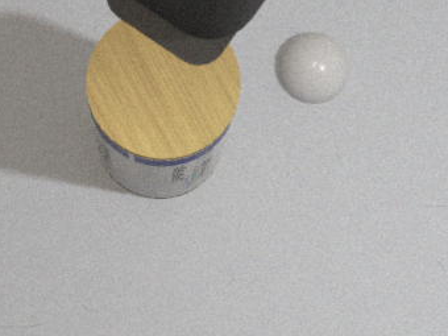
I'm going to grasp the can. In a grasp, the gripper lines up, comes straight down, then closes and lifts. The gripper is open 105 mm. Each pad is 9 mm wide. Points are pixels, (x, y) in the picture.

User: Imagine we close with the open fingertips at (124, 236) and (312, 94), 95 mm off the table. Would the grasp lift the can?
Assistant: No.
